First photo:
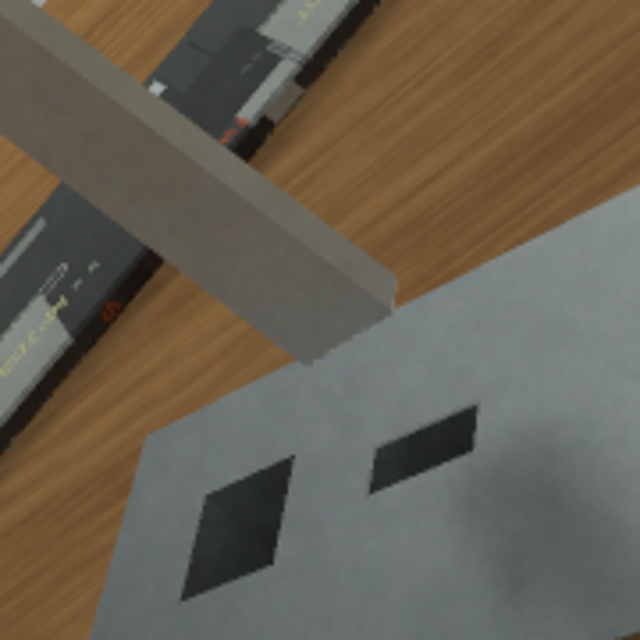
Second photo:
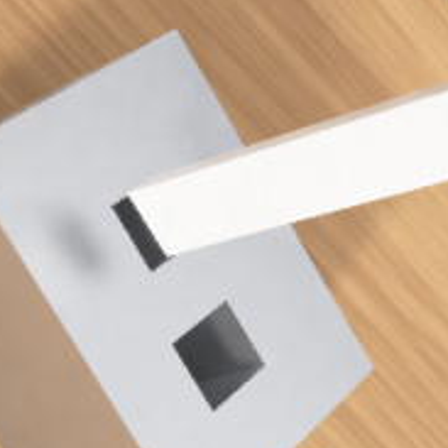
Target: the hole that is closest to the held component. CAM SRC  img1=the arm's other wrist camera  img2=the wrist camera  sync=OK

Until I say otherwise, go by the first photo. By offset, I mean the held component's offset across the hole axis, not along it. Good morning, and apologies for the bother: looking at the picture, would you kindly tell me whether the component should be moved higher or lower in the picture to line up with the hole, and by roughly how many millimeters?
Lower, by 3.5 mm

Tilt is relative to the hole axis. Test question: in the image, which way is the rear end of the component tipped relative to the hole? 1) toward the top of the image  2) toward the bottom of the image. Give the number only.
2

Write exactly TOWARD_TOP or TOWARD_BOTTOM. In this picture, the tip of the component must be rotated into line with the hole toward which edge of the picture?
TOWARD_BOTTOM

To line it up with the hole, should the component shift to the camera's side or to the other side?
the camera's side
